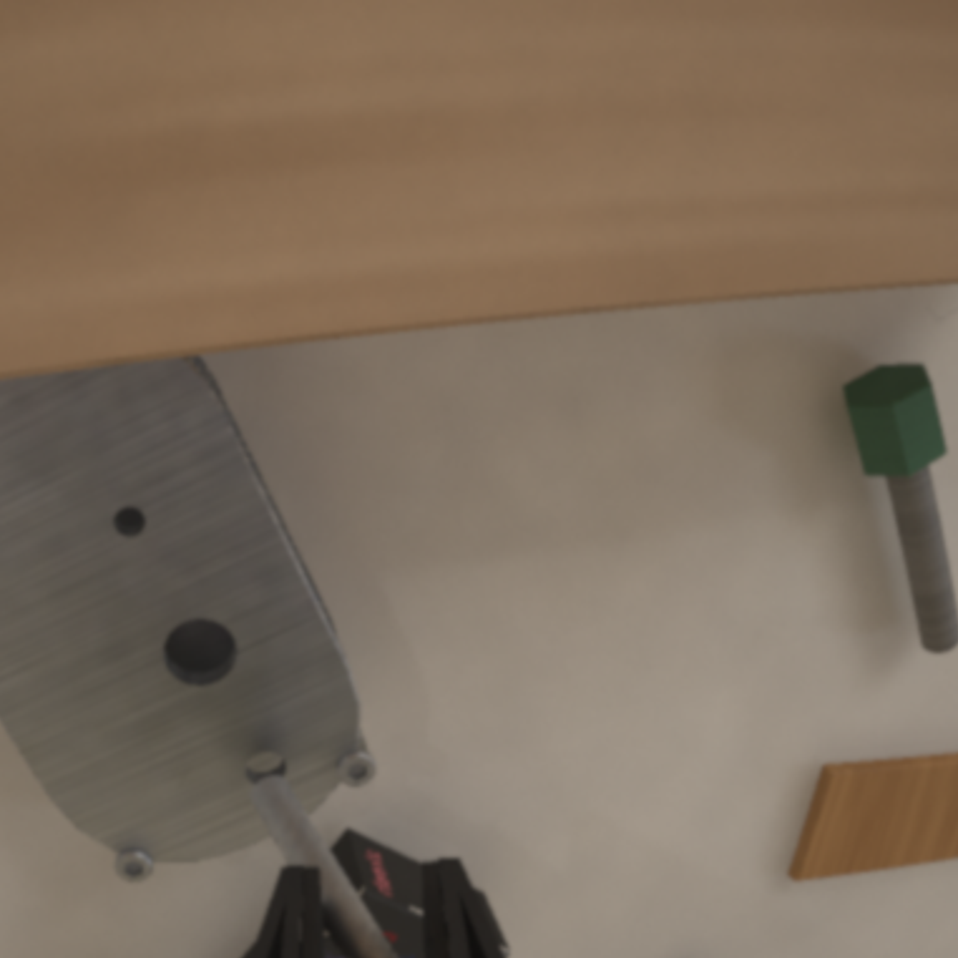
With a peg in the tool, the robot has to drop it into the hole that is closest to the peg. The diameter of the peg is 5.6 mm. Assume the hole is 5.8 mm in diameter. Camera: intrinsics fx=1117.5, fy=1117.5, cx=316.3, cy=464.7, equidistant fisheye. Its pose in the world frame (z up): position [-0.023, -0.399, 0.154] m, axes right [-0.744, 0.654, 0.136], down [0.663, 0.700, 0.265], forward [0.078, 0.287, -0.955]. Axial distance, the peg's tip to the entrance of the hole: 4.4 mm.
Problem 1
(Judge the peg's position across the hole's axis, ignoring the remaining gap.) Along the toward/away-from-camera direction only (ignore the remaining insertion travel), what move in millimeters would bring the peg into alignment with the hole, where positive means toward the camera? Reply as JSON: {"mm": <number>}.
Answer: {"mm": 0.8}
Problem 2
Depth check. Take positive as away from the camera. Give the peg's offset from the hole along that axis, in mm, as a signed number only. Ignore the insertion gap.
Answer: +0.8
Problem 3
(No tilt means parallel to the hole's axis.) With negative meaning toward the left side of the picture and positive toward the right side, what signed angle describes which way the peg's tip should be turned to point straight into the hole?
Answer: +14.8°
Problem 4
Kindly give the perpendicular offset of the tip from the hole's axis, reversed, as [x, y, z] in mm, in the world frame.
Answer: [-0.5, -0.6, 0.0]
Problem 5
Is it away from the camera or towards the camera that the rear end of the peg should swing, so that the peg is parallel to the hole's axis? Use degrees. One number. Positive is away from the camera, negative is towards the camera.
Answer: -15.1
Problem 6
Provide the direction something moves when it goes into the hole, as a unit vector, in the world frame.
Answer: [0.00, 0.00, -1.00]
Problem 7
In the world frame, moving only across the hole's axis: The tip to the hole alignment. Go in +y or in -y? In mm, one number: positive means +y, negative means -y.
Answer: -0.6
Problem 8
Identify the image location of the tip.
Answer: [268, 790]
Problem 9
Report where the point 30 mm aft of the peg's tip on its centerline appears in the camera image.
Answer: [365, 950]
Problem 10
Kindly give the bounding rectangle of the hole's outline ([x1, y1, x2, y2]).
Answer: [244, 751, 286, 786]
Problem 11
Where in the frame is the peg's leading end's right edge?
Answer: [287, 783]
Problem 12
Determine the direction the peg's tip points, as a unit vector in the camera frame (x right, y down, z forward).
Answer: [-0.41, -0.44, 0.80]
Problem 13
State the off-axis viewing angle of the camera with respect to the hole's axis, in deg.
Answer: 31.4 degrees
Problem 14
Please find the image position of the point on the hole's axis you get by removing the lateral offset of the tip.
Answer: [268, 785]
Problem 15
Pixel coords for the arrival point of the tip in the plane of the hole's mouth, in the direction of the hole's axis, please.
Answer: [265, 774]
